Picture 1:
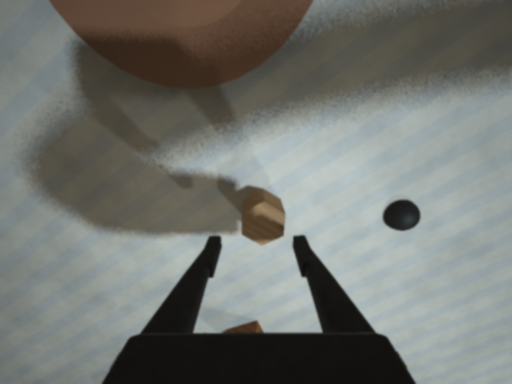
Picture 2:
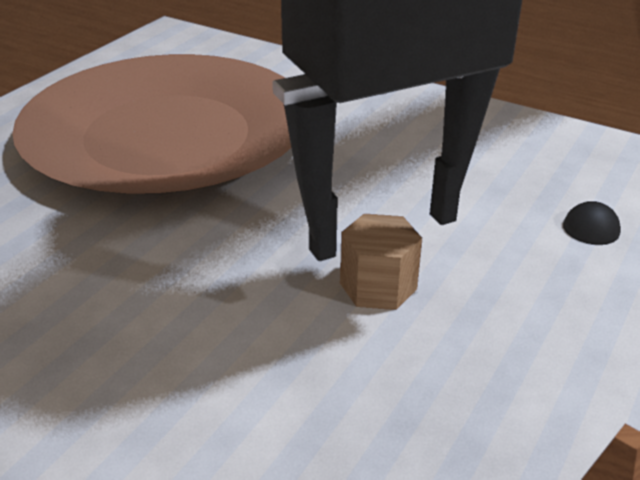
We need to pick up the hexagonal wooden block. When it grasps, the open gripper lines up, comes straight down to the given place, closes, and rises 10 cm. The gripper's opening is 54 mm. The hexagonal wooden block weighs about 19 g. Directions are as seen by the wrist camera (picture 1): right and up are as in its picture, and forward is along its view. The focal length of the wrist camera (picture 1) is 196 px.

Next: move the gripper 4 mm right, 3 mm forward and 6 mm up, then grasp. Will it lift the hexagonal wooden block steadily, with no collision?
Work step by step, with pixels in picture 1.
Open fingertips: [227, 233] and [297, 233]
Their height above the table: 36 mm
Way in: clear.
Between the pads: nothing. They close 4 mm short of it.
Answer: No

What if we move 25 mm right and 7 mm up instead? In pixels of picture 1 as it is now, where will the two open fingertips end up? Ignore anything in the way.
[253, 232] and [324, 232]

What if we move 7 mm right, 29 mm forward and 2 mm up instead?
[234, 232] and [294, 231]
